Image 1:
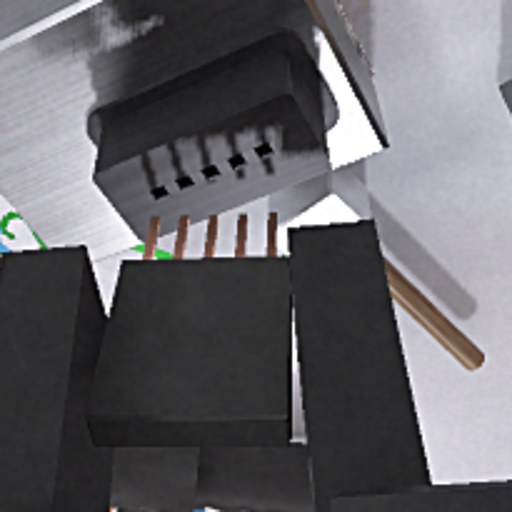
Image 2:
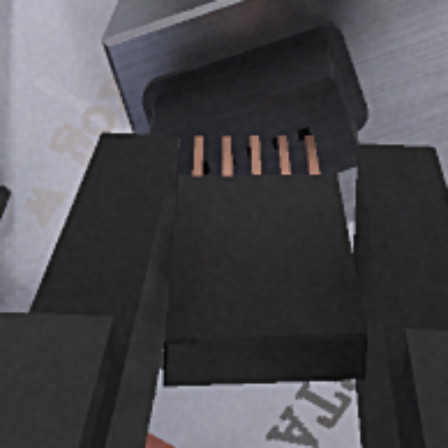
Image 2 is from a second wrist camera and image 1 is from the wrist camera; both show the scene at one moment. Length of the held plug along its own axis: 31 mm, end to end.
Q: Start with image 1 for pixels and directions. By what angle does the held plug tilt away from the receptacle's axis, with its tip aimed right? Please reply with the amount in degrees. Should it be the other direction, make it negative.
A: 4

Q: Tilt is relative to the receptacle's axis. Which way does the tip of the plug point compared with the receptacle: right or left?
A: Right

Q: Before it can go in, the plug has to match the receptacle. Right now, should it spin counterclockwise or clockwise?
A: counterclockwise

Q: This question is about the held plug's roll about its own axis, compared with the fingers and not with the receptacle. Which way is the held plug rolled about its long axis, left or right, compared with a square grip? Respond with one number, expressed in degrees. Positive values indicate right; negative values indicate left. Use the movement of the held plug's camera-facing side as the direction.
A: 0

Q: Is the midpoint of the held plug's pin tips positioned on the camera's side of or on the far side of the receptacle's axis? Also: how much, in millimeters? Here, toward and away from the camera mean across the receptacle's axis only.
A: 4.0 mm to the far side
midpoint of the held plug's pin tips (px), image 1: (213, 217)
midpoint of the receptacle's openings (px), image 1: (211, 172)
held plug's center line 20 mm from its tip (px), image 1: (198, 345)
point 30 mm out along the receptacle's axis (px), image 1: (208, 375)
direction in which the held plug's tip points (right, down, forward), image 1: [0.09, -0.58, 0.81]
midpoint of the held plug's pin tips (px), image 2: (254, 139)
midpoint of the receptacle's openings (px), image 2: (253, 153)
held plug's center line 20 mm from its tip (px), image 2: (261, 267)
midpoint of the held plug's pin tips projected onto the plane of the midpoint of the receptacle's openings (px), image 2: (255, 122)
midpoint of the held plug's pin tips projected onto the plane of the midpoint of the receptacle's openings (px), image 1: (214, 198)
